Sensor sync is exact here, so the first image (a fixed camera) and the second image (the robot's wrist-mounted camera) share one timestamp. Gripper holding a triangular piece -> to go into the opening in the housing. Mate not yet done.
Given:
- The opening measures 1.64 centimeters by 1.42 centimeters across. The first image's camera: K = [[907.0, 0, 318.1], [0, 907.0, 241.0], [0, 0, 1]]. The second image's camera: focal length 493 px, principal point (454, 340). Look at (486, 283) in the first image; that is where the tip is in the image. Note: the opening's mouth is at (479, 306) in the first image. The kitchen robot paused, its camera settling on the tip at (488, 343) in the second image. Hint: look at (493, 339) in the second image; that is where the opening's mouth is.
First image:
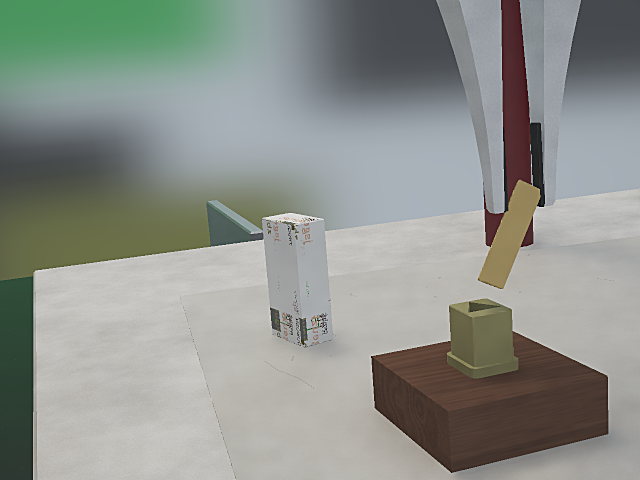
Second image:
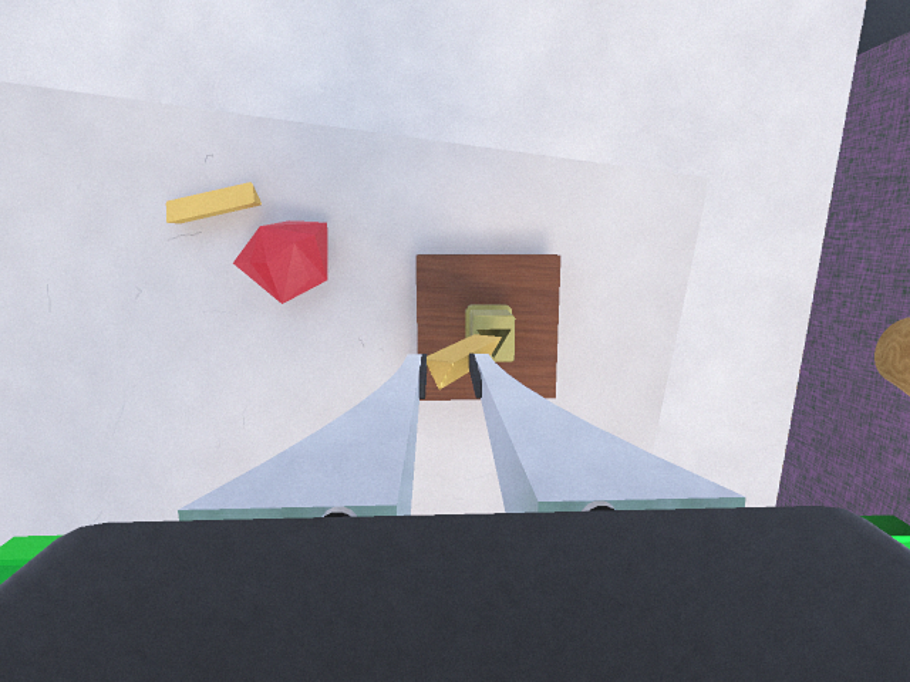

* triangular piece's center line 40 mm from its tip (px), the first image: (520, 197)
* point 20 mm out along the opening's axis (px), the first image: (477, 262)
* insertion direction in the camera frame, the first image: [0.08, 0.98, 0.20]
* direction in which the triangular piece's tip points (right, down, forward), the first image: [-0.38, 0.93, -0.01]
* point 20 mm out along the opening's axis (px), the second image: (499, 347)
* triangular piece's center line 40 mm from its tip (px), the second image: (446, 366)
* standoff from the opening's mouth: 10.0 mm
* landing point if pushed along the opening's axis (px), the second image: (486, 339)
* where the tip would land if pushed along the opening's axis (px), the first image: (487, 305)
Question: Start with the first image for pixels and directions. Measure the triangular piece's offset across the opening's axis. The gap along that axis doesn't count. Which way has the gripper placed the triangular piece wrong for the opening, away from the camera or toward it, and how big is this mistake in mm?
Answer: Away from the camera, 1.9 mm.
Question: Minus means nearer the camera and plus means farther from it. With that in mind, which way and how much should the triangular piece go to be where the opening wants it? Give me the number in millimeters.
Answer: -1.9 mm
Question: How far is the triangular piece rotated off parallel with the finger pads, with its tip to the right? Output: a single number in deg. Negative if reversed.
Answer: -29
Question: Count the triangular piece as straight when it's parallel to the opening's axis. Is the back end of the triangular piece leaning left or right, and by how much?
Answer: Right, 24°
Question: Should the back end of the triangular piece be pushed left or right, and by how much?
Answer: Left, 24°
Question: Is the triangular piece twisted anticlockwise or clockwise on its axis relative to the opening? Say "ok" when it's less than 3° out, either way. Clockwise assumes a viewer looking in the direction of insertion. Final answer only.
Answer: ok
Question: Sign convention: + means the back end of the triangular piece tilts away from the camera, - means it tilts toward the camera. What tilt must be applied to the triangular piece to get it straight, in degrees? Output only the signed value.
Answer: -17
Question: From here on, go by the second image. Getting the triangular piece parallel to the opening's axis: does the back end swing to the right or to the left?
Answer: right
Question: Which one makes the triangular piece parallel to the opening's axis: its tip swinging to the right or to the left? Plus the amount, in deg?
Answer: left, 29°
